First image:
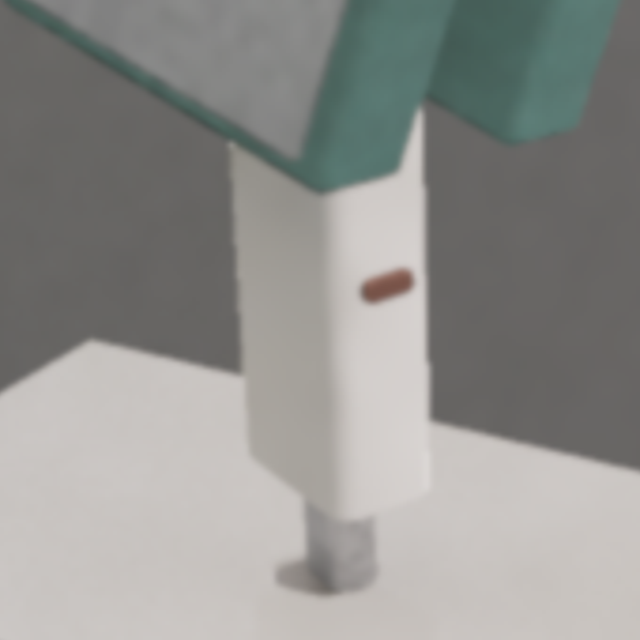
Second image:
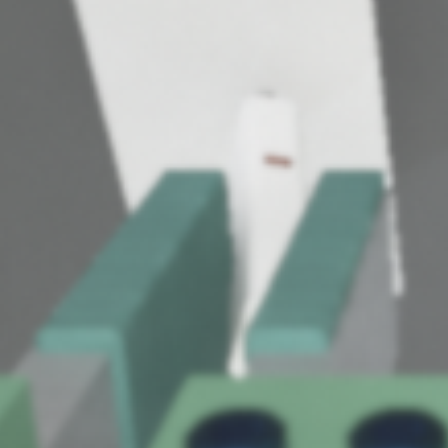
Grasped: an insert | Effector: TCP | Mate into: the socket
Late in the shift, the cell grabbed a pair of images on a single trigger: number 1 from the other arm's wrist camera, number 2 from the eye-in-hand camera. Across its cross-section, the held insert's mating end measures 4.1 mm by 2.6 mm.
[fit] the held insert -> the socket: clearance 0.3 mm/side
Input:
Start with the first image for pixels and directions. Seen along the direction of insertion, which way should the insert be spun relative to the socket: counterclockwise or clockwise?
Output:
It should be spun counterclockwise.
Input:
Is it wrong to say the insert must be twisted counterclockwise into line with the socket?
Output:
No
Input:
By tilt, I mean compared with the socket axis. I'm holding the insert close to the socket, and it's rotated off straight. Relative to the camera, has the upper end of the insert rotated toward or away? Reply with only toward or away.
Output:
toward
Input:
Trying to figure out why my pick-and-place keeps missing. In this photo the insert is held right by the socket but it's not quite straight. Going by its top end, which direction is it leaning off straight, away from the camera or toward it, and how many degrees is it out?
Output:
Toward the camera, 4°
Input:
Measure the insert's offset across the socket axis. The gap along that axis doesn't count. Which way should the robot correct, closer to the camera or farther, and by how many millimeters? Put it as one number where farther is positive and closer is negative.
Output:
+1 mm
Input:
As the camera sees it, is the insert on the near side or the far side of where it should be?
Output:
the near side
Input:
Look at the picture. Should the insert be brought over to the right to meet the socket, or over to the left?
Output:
left
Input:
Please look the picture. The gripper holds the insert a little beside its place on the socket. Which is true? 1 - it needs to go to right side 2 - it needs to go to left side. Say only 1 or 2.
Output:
2
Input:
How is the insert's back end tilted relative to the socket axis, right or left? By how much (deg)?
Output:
Right, 4 deg
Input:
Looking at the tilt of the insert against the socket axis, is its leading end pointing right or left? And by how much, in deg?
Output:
Left, 4 deg
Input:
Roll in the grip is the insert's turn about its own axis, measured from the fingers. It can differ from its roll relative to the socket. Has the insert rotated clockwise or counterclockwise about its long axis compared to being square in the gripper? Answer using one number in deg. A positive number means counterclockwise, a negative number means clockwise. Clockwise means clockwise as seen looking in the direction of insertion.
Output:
-18
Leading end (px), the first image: (341, 572)
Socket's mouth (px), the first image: (318, 574)
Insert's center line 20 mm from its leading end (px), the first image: (327, 198)
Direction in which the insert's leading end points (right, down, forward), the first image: [-0.06, 0.85, 0.52]
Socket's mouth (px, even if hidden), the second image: (266, 114)
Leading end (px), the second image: (263, 106)
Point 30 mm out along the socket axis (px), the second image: (278, 318)
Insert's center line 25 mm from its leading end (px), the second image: (269, 250)
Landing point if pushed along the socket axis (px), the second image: (263, 104)
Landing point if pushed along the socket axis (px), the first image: (342, 578)
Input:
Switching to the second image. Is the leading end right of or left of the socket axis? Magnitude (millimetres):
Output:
0 mm
